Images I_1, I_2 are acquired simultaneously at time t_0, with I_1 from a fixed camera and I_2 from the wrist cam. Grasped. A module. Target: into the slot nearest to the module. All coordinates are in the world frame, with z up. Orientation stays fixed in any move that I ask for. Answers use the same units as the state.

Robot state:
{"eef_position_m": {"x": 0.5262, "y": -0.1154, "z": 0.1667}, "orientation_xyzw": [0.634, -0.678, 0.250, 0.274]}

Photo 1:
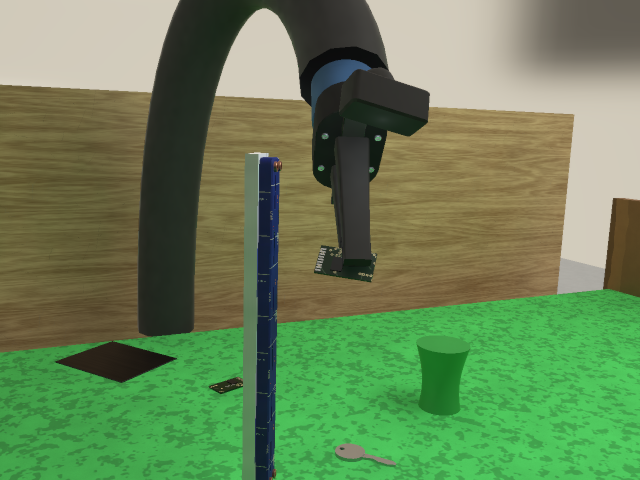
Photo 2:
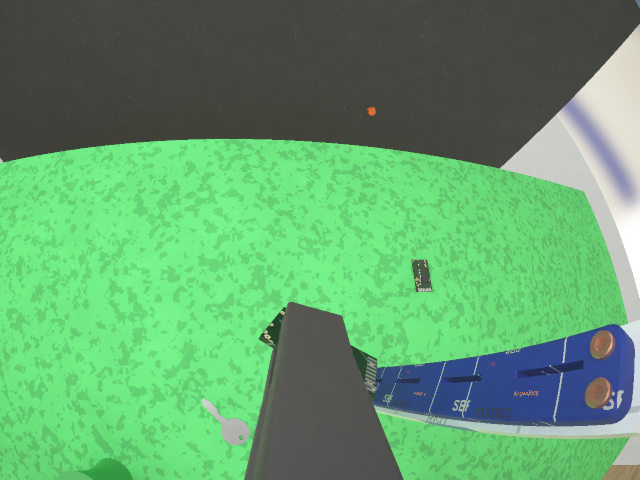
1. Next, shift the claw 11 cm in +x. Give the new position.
{"x": 0.6362, "y": -0.1154, "z": 0.1667}

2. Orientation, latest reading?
[0.634, -0.678, 0.250, 0.274]
